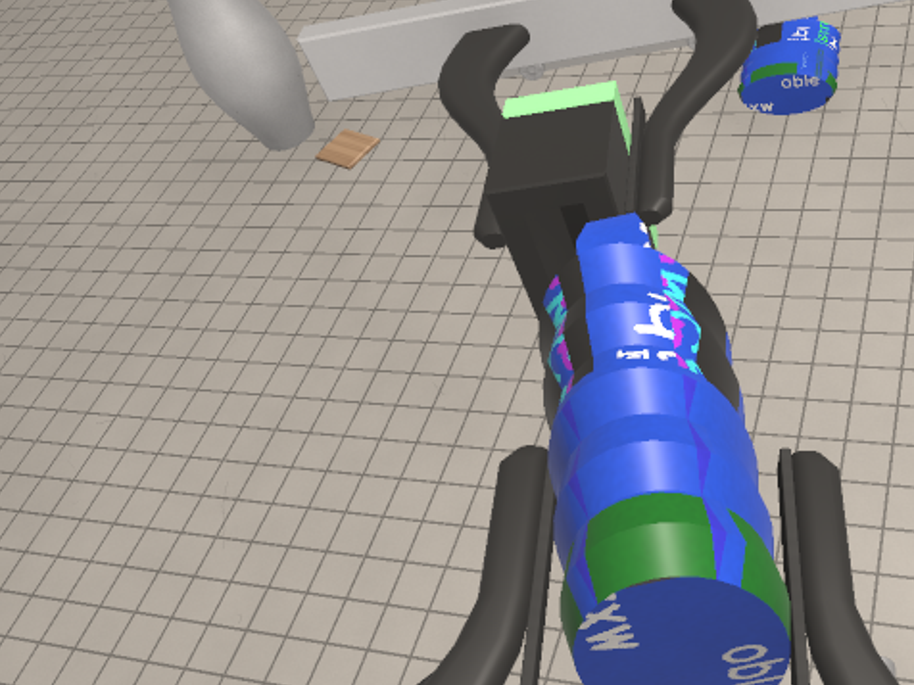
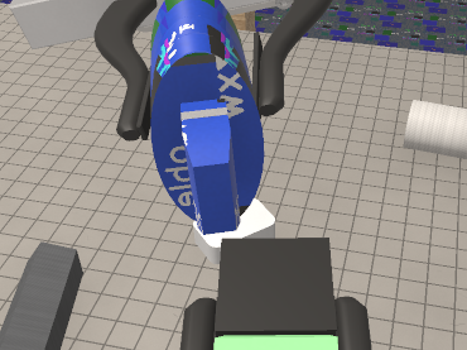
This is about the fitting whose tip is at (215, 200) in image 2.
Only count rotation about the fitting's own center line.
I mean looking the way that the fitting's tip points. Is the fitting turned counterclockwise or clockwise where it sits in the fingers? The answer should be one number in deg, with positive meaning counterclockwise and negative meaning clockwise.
10

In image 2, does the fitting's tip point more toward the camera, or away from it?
Toward
